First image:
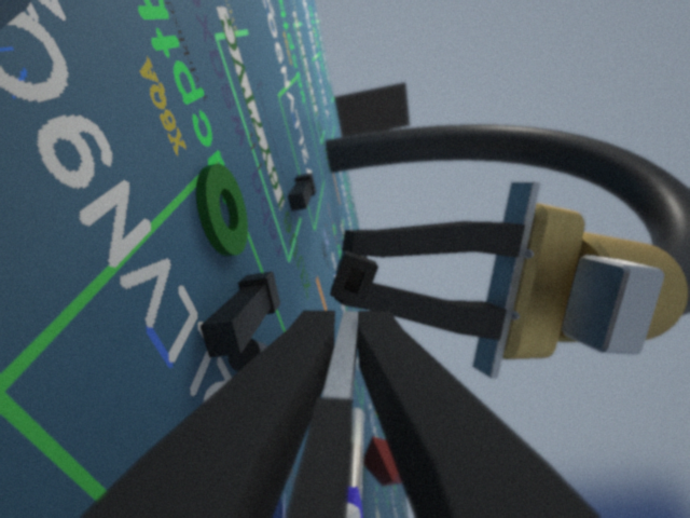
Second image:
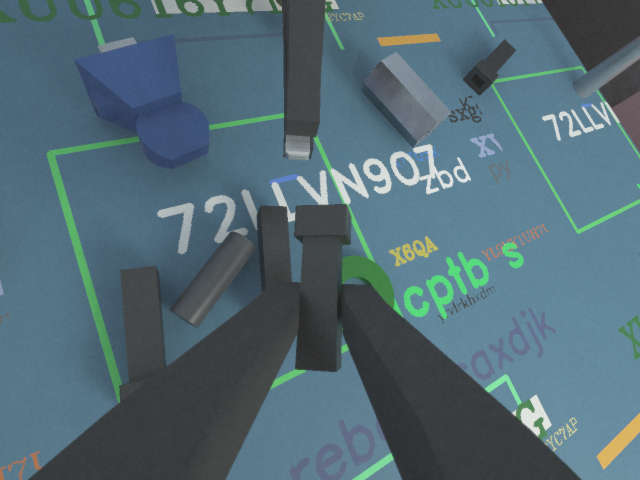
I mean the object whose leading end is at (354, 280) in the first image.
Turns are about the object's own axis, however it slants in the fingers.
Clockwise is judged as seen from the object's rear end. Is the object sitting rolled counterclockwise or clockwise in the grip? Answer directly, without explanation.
counterclockwise

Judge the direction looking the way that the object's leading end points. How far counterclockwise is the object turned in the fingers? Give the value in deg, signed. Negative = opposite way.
11

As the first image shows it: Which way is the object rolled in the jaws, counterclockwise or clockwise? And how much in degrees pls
11° clockwise

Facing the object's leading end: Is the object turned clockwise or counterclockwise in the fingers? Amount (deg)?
11° clockwise
